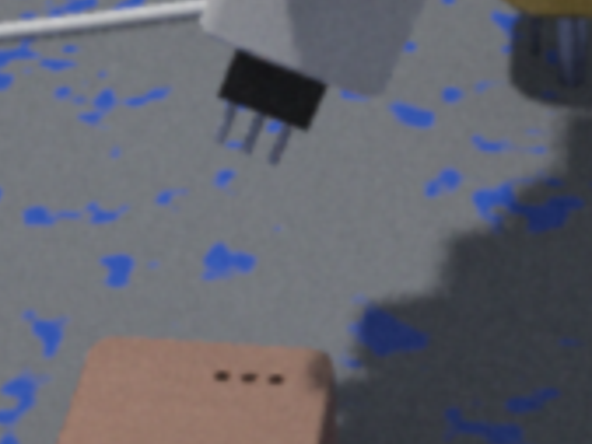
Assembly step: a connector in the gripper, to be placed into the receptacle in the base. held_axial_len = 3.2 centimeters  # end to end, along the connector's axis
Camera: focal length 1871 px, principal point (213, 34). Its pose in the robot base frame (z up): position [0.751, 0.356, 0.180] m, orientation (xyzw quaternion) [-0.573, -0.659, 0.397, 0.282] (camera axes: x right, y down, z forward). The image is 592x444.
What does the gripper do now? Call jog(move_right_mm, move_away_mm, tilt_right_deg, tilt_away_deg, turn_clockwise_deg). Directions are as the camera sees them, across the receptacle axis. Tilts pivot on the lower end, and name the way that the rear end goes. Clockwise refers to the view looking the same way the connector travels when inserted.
jog(-2.2, -3.8, -23, 4, -1)
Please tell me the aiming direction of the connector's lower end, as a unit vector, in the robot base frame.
[0.03, -0.39, -0.92]
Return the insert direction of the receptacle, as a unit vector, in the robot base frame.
[0.00, 0.00, -1.00]
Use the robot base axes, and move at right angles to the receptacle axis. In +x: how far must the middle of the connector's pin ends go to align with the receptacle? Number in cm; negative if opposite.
0.42
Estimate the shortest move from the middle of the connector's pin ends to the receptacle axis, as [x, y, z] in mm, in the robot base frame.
[4.2, -1.3, 0.0]
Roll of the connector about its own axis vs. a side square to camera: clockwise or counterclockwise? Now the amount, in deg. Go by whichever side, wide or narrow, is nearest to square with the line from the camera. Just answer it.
3° counterclockwise
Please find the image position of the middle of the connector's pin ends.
(245, 151)
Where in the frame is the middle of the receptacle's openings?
(249, 376)
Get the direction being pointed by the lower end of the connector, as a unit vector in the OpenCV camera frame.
[-0.31, 0.78, 0.54]
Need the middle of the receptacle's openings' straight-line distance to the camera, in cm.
24.4 cm
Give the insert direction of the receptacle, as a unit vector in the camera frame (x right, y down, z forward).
[0.08, 0.85, 0.53]
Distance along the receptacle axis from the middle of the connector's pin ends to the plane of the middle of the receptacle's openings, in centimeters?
3.27 cm
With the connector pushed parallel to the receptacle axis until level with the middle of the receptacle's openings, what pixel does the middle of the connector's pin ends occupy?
(264, 355)
